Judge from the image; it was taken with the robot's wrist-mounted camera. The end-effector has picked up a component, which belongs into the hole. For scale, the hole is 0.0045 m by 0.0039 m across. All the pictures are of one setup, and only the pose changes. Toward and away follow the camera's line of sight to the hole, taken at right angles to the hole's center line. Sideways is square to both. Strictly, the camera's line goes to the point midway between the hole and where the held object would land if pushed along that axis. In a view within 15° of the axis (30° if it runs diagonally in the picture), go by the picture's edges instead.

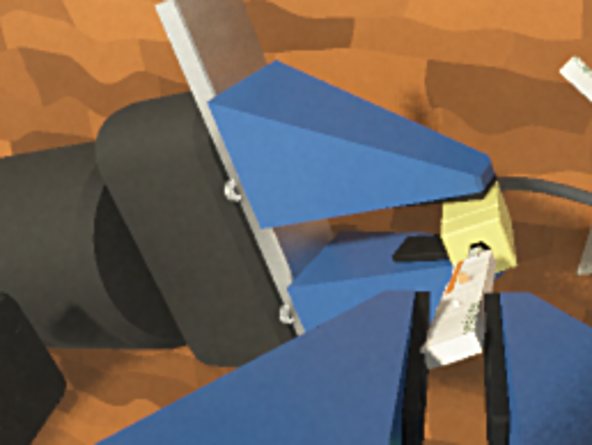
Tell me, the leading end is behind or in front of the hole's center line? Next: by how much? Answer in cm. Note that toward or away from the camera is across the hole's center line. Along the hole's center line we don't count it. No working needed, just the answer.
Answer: in front, 0.3 cm
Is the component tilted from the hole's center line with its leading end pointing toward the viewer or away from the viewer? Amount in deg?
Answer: away, 15°
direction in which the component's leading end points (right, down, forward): [0.14, -0.16, 0.98]

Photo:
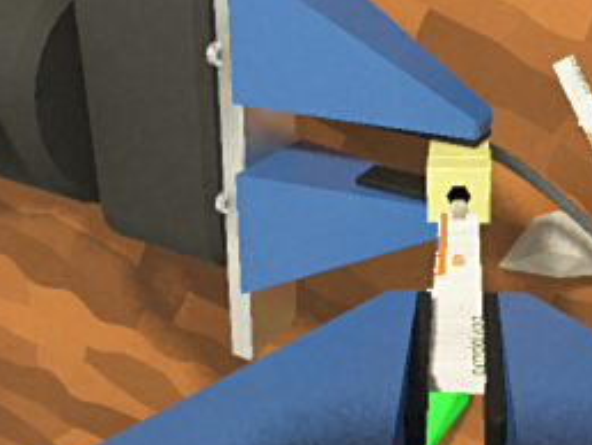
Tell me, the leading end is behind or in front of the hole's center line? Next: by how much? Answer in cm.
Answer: 0.0 cm
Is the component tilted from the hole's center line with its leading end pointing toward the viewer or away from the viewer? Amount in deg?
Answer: 0°
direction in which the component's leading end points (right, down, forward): [0.05, -0.41, 0.91]

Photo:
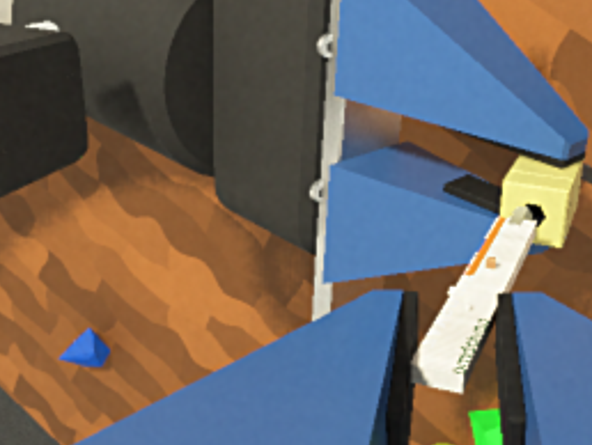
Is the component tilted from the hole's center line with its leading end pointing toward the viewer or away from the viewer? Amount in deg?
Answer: toward, 2°
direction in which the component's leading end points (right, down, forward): [0.32, -0.38, 0.87]

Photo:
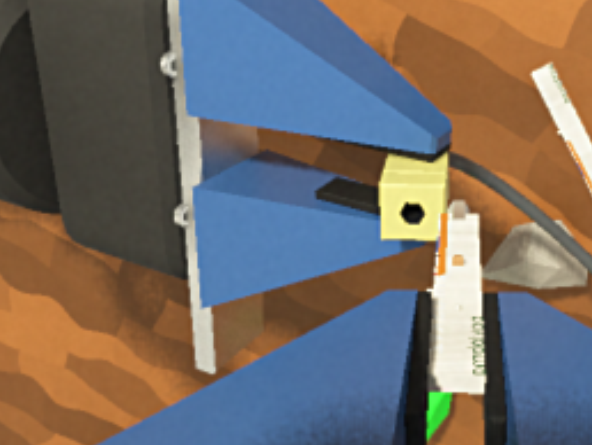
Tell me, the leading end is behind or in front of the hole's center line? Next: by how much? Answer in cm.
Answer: in front, 0.2 cm
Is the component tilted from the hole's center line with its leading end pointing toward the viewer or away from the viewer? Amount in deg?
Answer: 0°
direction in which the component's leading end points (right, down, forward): [0.05, -0.41, 0.91]

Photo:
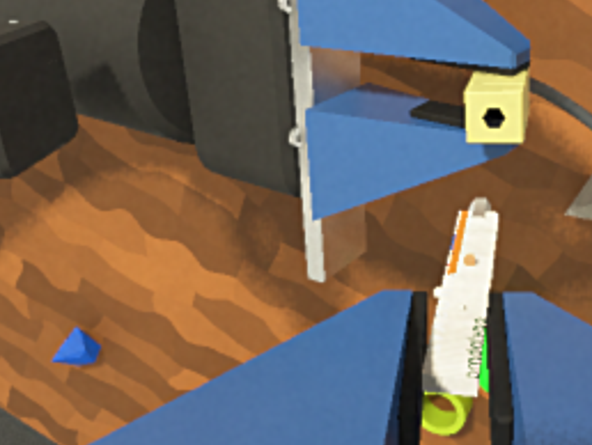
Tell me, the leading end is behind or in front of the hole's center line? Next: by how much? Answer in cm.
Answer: behind, 0.8 cm
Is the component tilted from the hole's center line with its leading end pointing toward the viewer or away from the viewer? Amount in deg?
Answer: away, 1°
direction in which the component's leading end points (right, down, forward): [0.14, -0.42, 0.90]

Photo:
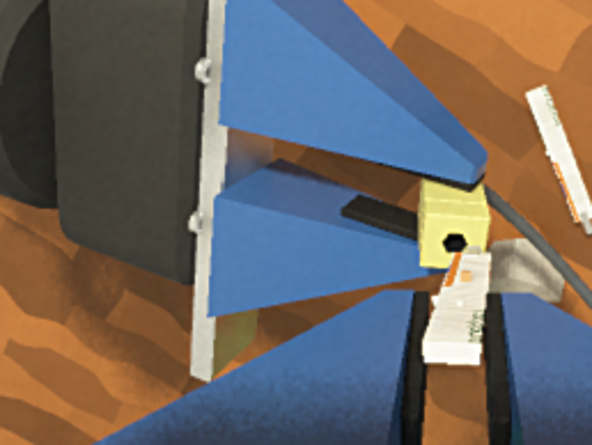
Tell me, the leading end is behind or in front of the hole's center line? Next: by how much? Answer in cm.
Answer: behind, 0.2 cm
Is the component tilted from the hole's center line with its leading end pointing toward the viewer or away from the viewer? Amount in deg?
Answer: away, 16°
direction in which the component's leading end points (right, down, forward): [0.12, -0.18, 0.98]

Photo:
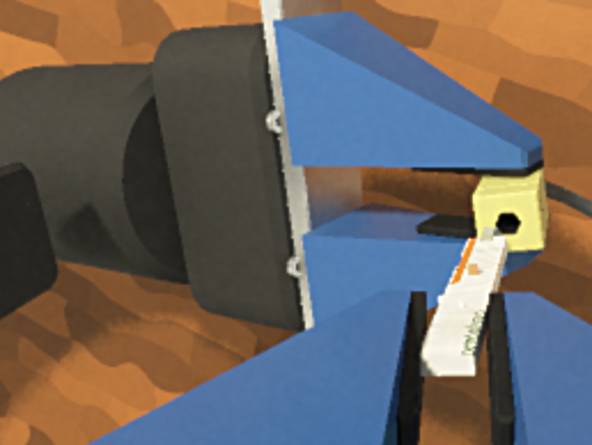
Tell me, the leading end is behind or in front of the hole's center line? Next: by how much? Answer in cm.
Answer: behind, 0.3 cm
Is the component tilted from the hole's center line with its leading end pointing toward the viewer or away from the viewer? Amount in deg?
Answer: 0°
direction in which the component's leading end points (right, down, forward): [0.19, -0.27, 0.94]

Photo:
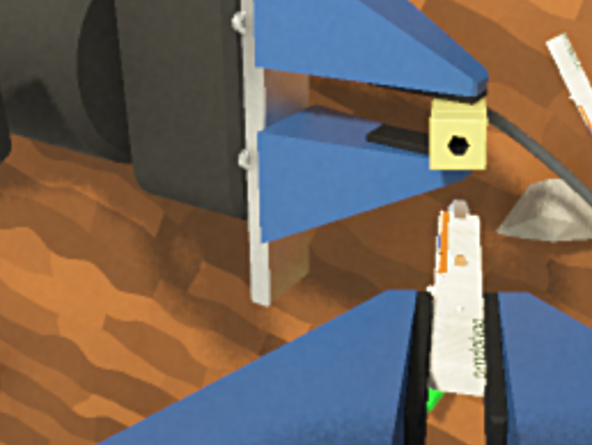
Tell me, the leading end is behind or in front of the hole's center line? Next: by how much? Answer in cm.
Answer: behind, 0.3 cm
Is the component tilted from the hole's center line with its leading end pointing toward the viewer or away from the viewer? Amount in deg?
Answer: 0°
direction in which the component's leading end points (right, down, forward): [0.05, -0.41, 0.91]
